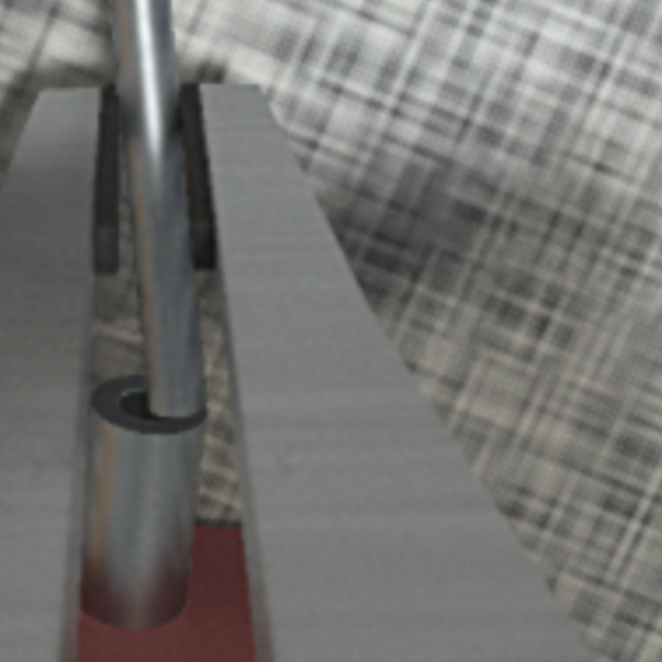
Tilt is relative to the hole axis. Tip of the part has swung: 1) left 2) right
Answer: 2
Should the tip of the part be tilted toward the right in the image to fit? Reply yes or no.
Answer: no
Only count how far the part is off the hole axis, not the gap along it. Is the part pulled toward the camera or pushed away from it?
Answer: pulled
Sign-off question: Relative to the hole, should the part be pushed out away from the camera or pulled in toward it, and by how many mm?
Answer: Out away from the camera, 4 mm
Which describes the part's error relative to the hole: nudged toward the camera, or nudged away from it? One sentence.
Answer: It's nudged toward the camera.
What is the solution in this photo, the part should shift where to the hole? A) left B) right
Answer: A
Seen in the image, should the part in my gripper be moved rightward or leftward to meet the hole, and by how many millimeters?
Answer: Leftward, 3 mm
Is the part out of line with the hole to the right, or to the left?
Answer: right
